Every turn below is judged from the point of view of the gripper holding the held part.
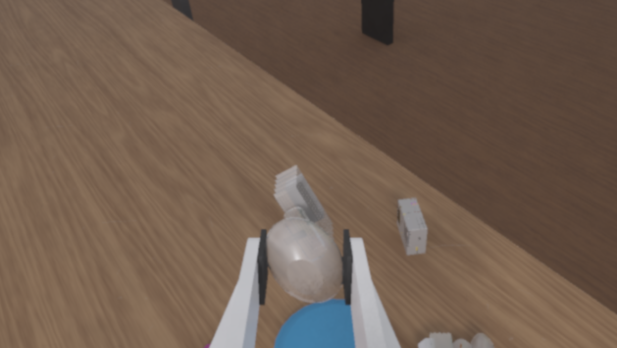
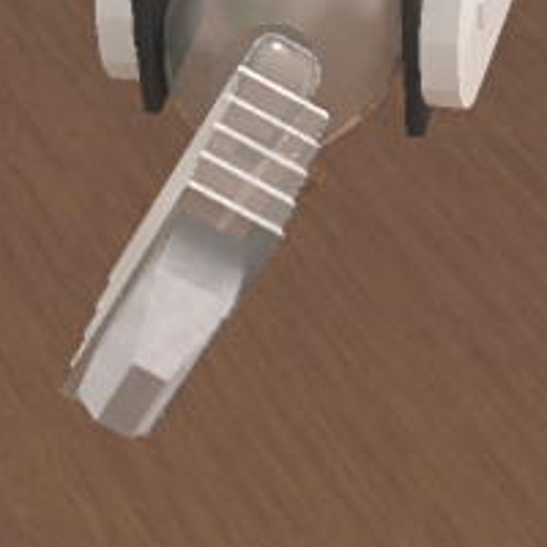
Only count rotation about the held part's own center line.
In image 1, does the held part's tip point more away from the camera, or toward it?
Away
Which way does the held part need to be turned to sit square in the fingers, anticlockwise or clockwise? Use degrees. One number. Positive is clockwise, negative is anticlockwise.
+30
